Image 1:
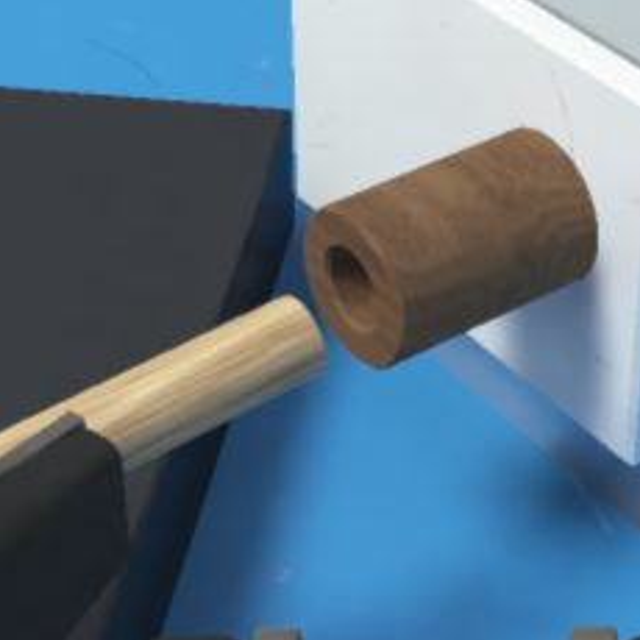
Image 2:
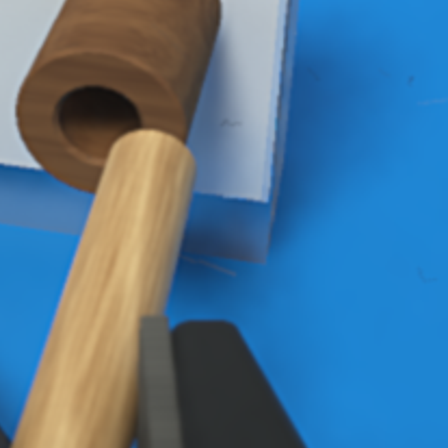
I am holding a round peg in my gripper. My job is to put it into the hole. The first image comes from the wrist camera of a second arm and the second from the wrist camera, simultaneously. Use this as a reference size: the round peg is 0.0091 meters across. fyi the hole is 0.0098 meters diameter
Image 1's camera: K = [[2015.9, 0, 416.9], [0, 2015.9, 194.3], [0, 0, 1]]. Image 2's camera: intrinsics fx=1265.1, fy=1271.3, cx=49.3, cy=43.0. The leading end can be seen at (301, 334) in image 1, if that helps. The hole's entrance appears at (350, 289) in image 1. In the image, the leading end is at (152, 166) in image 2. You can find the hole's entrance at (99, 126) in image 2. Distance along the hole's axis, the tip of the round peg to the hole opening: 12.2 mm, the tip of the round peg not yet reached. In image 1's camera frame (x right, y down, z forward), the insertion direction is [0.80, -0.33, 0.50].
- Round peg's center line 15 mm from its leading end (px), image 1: (182, 393)
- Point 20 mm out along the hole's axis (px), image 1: (201, 354)
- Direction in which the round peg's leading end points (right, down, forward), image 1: [0.79, -0.37, 0.48]
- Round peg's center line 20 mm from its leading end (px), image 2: (113, 304)
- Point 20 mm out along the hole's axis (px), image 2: (55, 235)
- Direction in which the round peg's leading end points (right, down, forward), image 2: [0.24, -0.53, 0.81]
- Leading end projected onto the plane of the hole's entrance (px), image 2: (172, 103)
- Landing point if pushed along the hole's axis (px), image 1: (393, 294)
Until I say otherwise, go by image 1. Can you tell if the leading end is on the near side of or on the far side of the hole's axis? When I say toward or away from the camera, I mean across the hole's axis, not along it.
Near side
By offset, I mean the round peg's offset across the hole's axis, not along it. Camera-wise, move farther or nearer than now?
Farther
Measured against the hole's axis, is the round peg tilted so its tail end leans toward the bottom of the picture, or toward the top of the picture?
Down
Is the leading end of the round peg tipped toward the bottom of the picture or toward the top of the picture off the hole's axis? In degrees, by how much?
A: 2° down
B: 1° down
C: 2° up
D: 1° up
C
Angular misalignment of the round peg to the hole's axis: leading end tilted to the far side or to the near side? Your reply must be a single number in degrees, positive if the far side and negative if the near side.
-1
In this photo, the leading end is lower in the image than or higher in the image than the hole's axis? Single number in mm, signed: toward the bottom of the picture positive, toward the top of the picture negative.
+2.4
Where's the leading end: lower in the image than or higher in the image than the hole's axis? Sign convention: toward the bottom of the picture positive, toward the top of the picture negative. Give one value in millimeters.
+2.4
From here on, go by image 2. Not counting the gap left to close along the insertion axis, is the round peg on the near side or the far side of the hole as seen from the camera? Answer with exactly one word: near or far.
near
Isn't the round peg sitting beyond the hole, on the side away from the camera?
No
